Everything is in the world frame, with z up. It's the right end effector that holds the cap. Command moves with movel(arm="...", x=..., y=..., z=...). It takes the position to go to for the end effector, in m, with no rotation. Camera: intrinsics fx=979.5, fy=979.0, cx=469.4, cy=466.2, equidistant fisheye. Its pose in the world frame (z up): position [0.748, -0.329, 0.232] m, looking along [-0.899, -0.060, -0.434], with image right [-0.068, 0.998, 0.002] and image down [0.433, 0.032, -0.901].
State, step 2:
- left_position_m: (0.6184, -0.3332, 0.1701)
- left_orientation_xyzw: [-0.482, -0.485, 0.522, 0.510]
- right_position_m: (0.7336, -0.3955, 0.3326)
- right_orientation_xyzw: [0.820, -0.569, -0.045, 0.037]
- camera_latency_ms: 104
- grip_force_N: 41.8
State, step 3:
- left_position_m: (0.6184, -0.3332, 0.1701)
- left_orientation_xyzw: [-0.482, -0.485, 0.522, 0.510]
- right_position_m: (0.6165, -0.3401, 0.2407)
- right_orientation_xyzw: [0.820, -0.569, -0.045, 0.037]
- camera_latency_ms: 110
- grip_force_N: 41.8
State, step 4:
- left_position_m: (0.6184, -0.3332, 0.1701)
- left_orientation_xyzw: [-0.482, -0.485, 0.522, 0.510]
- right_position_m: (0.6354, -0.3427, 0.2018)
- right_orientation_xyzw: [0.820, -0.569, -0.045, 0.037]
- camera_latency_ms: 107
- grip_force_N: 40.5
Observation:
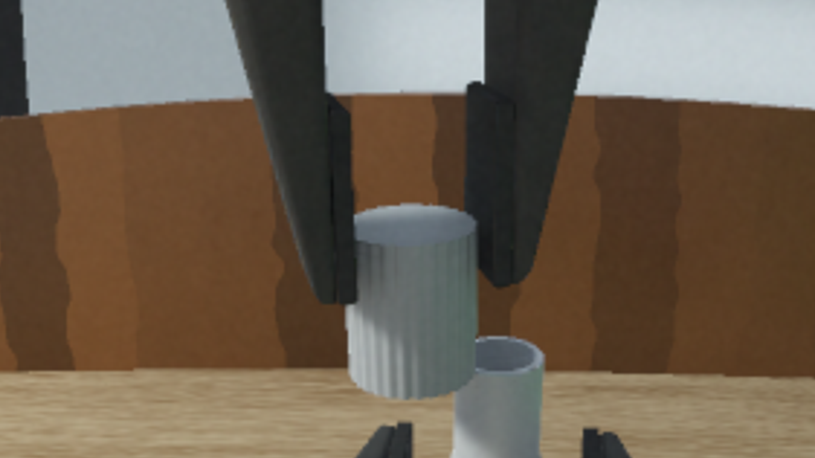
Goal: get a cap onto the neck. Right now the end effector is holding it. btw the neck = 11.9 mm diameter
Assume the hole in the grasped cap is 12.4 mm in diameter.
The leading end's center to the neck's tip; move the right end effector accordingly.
movel(arm="right", x=0.6299, y=-0.3320, z=0.2022)
